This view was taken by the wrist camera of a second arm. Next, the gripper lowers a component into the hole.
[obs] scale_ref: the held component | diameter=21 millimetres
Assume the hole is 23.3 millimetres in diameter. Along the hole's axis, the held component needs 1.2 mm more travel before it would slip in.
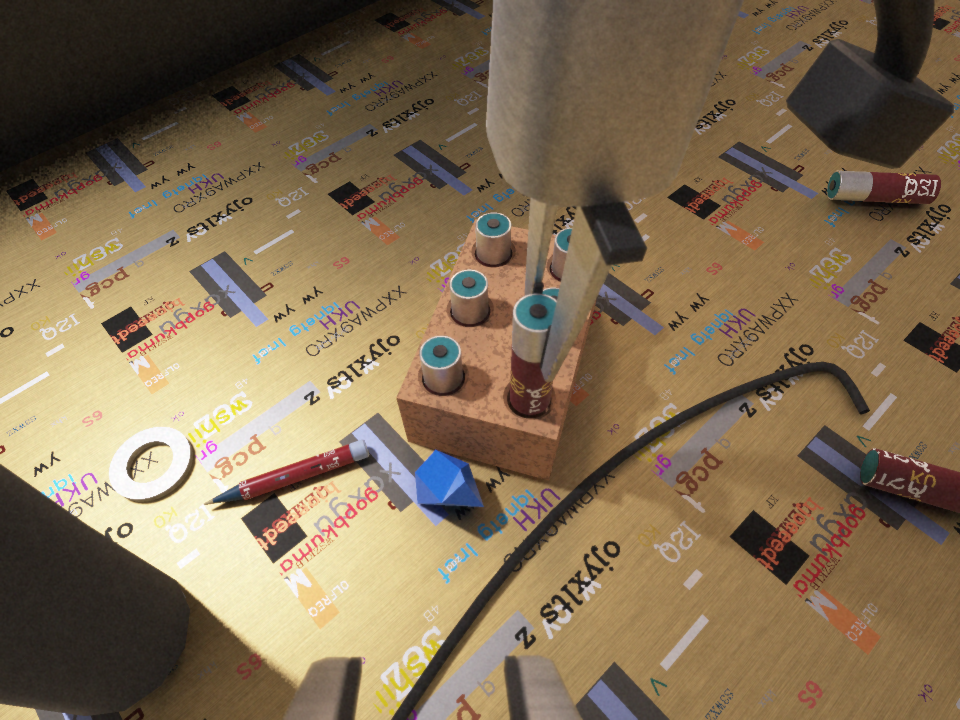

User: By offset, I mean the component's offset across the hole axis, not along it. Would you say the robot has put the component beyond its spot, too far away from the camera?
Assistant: No
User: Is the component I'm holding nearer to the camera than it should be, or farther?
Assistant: It's nearer than it should be.
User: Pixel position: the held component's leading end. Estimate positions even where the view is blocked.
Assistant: (530, 397)
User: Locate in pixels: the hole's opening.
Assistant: (529, 397)
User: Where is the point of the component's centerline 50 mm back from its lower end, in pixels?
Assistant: (535, 340)
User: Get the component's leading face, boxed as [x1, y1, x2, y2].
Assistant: [509, 380, 550, 415]
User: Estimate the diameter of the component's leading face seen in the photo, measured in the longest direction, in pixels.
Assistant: 41 px
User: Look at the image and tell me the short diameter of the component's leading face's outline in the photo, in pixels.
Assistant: 35 px
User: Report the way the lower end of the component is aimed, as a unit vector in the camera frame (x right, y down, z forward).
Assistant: [0.03, 0.55, 0.84]
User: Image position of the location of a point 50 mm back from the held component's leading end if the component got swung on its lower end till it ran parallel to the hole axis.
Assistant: (535, 340)
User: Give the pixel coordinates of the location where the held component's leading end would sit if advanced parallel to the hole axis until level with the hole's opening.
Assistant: (529, 398)
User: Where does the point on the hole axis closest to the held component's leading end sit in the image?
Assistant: (529, 395)
